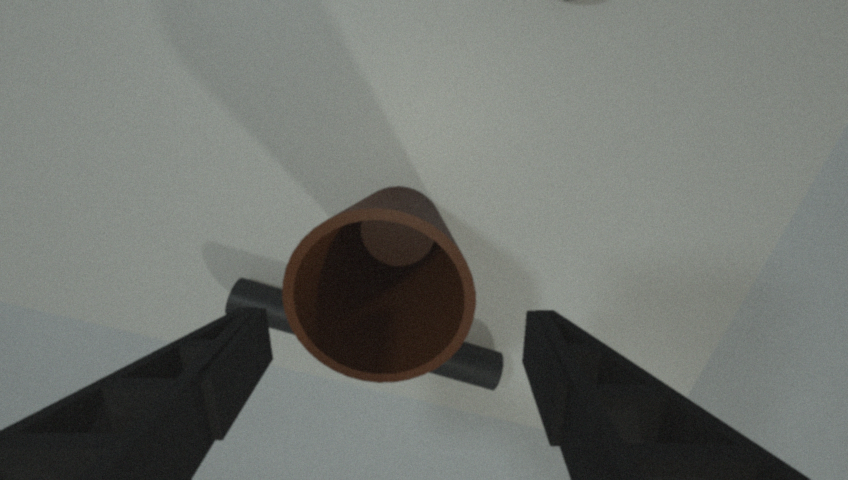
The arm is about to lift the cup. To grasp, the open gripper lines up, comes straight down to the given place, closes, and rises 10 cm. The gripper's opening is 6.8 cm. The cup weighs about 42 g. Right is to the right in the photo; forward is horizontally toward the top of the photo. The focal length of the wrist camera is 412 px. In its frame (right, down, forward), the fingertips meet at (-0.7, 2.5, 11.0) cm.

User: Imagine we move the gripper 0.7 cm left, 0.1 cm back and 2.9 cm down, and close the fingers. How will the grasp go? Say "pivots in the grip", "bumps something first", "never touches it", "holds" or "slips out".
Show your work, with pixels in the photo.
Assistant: Open fingertips: (282, 287) and (484, 289)
Their height above the table: 6.8 cm
Way in: clear.
The fingers overlap it by 0.9 cm from their tips.
Width at the pads: 6.0 cm
Once gripped, the pads press on it head-on.
Weight: about 42 g
Center of mass: (391, 256), 0.1 cm horizontally from the middle of where it's gripped
The pads can hold that.
Answer: holds

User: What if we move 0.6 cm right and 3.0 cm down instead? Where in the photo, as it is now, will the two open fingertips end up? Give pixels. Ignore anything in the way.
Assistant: (320, 285) and (522, 287)

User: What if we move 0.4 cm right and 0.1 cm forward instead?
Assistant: (285, 329) and (540, 332)

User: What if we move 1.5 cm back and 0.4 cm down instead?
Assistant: (281, 373) and (517, 376)

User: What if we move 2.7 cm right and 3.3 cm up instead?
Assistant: (343, 429) and (703, 435)
